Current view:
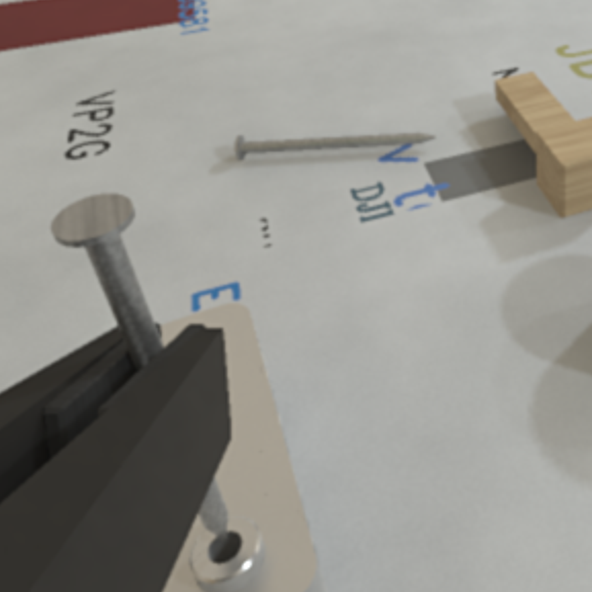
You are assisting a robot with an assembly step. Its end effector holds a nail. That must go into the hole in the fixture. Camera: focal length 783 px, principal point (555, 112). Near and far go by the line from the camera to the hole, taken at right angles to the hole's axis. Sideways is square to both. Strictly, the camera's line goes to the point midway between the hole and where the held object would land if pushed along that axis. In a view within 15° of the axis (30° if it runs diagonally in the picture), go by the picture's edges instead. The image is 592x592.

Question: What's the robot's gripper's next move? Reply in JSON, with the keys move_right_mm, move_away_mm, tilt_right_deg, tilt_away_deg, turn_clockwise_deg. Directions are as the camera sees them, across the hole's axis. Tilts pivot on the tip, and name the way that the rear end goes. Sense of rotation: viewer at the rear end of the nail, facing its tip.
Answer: {"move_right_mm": -0.3, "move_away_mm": -0.4, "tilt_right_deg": 0, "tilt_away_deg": 0, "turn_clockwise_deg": 0}
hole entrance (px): (225, 547)
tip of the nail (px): (224, 538)
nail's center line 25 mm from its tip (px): (184, 440)
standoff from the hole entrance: 1.5 mm
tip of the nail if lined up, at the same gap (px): (222, 541)
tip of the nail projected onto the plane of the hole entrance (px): (226, 544)
